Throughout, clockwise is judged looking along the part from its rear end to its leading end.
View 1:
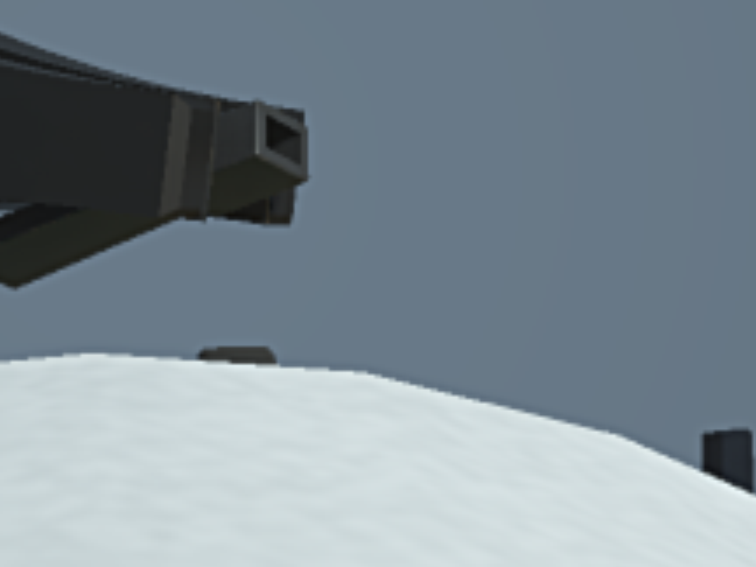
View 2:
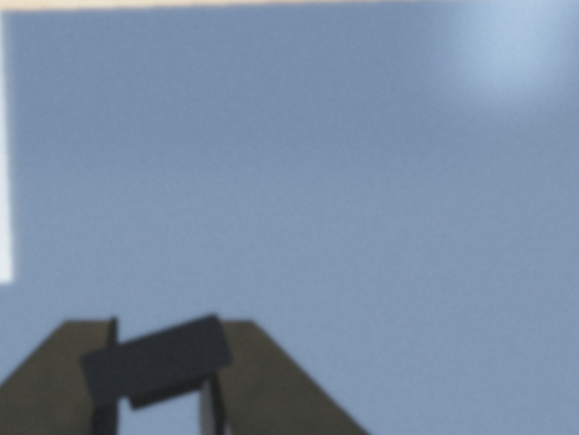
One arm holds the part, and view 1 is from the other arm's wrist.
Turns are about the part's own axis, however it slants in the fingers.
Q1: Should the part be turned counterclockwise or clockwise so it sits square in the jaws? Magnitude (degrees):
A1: 18° clockwise

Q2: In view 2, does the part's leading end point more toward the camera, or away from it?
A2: Away

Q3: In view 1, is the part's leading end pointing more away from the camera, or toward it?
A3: Toward
